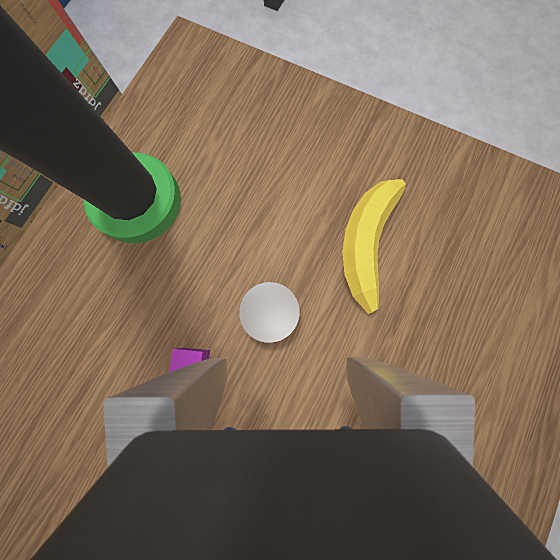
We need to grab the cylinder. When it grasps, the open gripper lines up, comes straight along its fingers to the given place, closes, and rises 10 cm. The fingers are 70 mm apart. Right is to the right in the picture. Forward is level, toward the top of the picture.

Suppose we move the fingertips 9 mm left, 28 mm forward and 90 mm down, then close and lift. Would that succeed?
Yes.

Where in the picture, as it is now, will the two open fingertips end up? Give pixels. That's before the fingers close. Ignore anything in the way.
[238, 325] and [315, 324]

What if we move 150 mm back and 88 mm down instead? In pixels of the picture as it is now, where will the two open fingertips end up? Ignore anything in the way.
[242, 553] and [331, 554]

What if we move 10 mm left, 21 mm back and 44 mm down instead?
[224, 391] and [320, 390]
